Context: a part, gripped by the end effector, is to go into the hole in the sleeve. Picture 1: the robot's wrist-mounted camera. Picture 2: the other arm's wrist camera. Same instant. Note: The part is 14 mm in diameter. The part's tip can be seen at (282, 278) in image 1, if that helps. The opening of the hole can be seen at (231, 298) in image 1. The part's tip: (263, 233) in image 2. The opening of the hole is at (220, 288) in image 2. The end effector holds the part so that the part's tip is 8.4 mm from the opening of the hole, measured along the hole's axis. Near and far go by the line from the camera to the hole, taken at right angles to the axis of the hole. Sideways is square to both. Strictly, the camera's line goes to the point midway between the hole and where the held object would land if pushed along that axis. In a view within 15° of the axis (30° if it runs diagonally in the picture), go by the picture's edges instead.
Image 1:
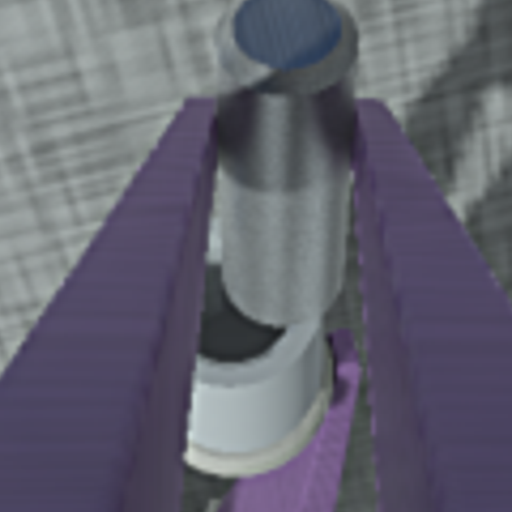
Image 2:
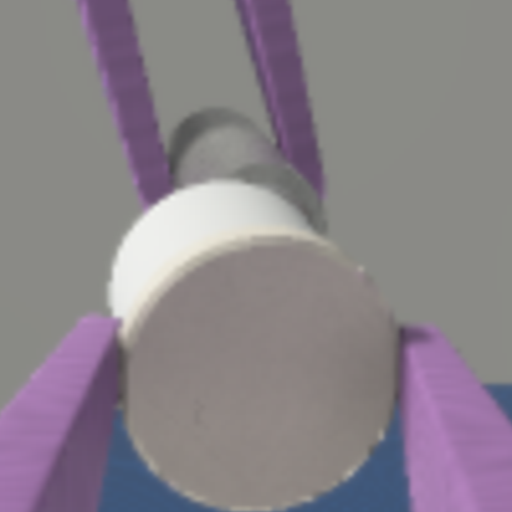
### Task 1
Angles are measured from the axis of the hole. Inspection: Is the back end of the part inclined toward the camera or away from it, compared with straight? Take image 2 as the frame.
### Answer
The back end is inclined 5° away from the camera.
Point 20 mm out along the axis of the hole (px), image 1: (224, 214)
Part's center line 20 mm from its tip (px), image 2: (238, 195)
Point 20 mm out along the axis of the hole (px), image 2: (192, 230)
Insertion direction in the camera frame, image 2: [0.18, 0.15, -0.97]
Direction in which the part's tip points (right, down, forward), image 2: [0.14, 0.08, -0.99]
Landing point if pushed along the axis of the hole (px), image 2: (278, 257)
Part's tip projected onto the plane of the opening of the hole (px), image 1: (284, 311)
